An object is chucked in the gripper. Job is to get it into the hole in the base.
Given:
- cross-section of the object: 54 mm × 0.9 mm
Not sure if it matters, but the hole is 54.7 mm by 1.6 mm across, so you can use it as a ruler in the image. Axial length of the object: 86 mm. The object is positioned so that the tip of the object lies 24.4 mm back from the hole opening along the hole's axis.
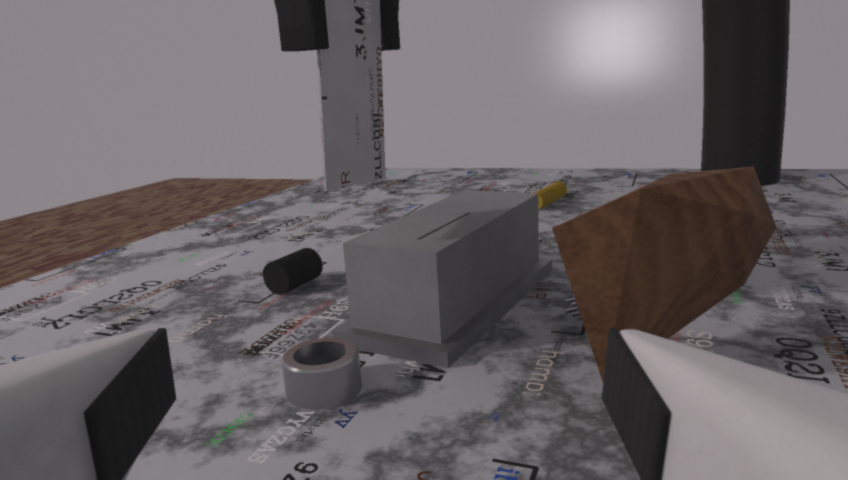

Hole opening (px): (446, 224)
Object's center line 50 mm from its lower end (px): (352, 70)
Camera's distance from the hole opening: 30.0 cm
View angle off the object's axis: 83°
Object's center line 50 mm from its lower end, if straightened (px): (347, 69)
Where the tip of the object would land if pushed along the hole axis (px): (362, 236)

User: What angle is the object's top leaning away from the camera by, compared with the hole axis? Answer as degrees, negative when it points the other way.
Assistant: 3

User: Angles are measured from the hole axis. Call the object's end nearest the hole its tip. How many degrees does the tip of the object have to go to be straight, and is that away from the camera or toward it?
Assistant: 3°, away from the camera

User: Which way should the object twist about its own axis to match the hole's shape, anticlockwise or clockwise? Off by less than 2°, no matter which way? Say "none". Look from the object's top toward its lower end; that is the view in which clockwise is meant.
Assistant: Clockwise

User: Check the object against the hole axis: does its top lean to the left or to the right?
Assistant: Right

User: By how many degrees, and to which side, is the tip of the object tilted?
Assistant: 2° to the left

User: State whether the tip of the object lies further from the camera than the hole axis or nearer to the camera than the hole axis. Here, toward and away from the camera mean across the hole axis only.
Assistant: Nearer
